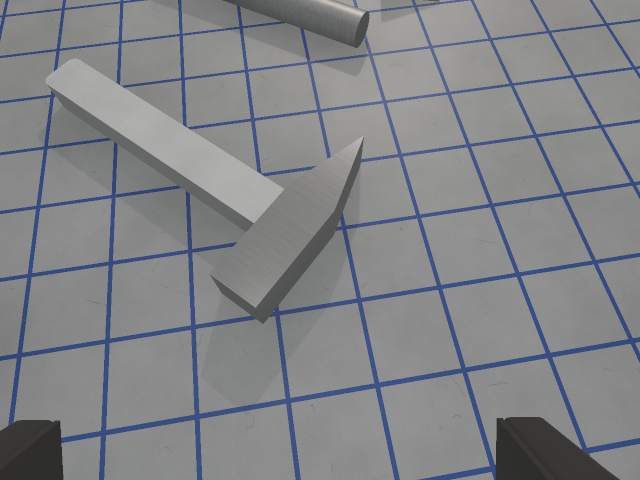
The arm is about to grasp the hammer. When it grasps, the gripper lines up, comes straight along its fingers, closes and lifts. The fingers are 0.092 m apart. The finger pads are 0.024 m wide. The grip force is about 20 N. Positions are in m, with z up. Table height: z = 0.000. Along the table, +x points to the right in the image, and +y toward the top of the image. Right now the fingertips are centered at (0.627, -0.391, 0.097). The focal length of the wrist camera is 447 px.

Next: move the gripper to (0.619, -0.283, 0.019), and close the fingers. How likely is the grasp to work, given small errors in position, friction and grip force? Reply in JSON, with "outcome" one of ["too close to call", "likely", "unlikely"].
{"outcome": "unlikely"}

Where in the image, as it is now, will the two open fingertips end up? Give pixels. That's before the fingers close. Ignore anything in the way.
(190, 210) and (383, 208)

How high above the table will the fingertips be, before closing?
0.019 m

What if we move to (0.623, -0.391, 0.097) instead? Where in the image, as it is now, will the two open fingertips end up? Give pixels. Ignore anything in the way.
(47, 474) and (478, 471)

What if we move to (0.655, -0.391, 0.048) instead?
(235, 467) and (531, 466)

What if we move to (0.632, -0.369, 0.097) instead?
(108, 364) and (499, 362)
